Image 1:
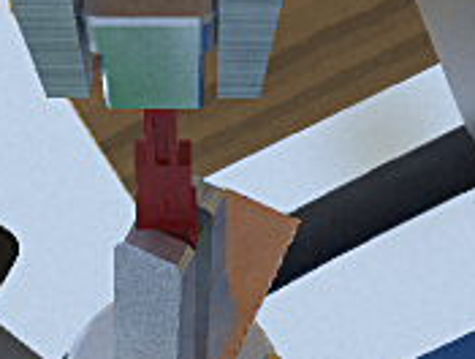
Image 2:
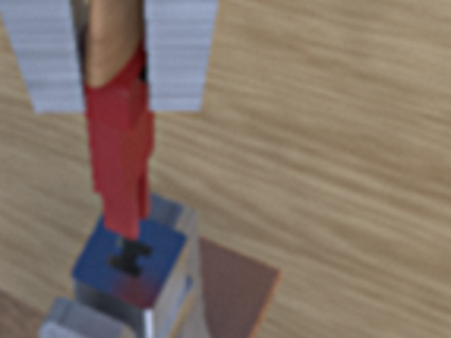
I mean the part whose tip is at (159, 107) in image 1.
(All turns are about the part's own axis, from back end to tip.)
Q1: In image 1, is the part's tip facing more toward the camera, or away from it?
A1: Toward
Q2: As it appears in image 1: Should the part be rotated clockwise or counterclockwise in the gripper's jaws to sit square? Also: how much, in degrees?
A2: Clockwise, 26°
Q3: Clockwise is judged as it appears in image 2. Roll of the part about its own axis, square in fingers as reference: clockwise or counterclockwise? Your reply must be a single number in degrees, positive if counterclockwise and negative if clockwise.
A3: -26
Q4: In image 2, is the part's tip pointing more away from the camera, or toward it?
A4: Away
